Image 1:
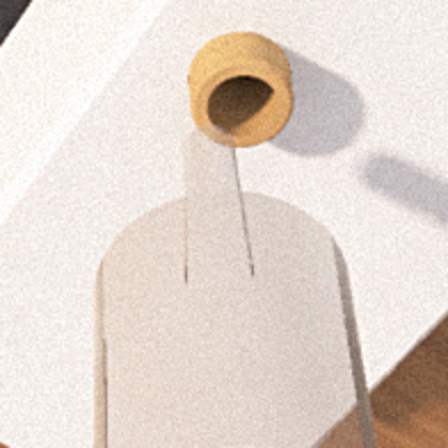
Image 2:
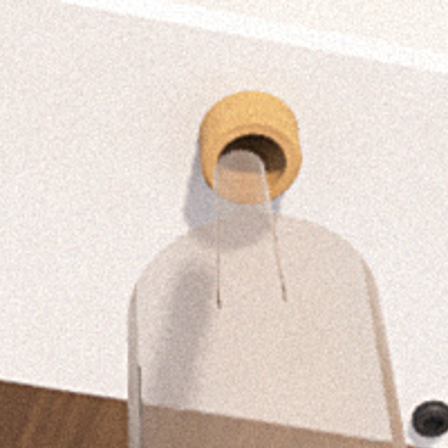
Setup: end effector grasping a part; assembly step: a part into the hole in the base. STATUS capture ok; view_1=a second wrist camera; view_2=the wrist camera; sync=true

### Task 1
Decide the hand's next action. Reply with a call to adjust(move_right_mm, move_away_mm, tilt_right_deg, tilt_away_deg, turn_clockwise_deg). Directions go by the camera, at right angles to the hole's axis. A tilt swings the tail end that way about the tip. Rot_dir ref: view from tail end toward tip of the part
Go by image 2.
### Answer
adjust(1.2, 3.1, 0, 0, 0)
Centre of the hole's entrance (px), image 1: (242, 106)
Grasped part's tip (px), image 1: (208, 147)
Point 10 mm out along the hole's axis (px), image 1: (249, 168)
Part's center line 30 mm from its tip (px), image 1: (226, 363)
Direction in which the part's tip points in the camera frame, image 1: [0.00, -0.70, 0.71]
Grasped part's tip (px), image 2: (239, 172)
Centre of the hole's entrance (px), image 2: (251, 164)
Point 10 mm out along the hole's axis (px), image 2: (258, 225)
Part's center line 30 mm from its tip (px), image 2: (259, 385)
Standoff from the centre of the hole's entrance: 6 mm
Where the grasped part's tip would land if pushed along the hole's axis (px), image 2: (235, 136)
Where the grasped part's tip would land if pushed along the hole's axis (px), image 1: (205, 110)

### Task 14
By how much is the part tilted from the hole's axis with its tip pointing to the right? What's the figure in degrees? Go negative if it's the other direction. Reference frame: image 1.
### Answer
0
